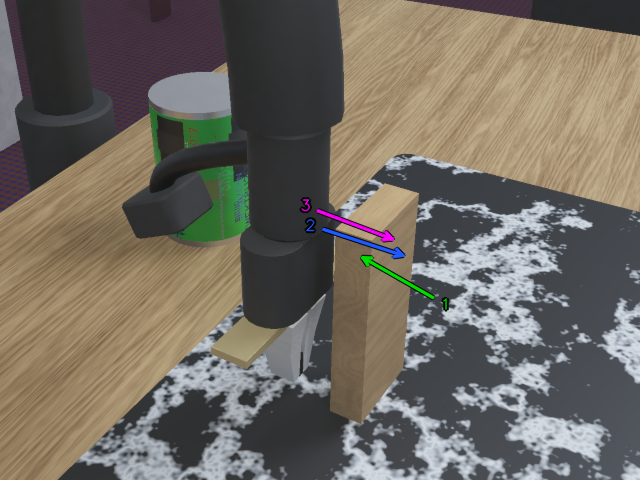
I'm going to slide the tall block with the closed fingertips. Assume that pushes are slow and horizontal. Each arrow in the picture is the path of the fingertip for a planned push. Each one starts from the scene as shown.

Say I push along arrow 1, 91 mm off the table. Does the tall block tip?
Yes.

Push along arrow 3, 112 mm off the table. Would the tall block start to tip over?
Yes
